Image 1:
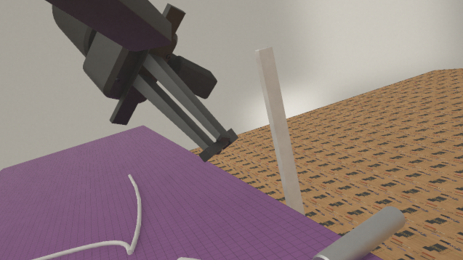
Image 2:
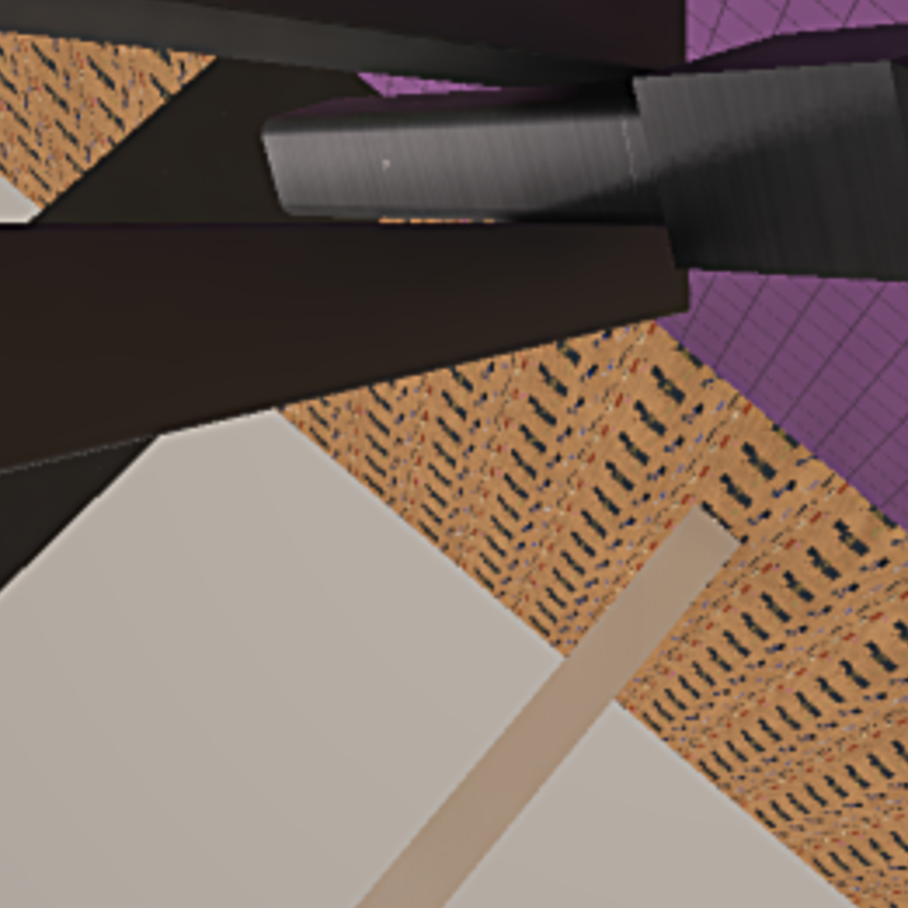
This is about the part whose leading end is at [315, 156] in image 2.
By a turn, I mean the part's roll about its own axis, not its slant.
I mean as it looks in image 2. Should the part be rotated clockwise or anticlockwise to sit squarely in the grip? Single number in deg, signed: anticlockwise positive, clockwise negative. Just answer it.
-16
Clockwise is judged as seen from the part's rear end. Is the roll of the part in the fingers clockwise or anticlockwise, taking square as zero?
anticlockwise
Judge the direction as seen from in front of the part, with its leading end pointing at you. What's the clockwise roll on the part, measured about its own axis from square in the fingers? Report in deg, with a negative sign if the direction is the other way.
16
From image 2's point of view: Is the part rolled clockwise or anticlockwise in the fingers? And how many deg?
anticlockwise, 16°
